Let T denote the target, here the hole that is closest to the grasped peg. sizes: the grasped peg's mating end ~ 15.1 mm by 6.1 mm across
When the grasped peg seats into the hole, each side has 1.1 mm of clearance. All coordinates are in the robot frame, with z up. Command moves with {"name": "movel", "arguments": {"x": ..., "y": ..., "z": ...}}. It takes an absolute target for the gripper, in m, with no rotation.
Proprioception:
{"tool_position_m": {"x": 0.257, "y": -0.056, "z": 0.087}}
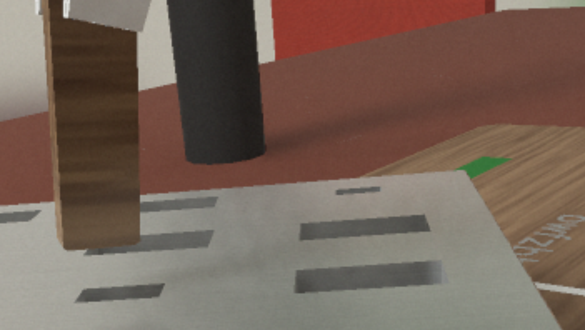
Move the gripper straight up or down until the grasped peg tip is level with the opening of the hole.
{"name": "movel", "arguments": {"x": 0.257, "y": -0.056, "z": 0.077}}
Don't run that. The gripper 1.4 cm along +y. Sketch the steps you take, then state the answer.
Now at {"x": 0.257, "y": -0.056, "z": 0.087}
Move by {"x": 0.000, "y": 0.014, "z": 0.000}
x: 0.257 + 0.000 = 0.257
y: -0.056 + 0.014 = -0.042
z: 0.087 + 0.000 = 0.087
Answer: {"name": "movel", "arguments": {"x": 0.257, "y": -0.042, "z": 0.087}}
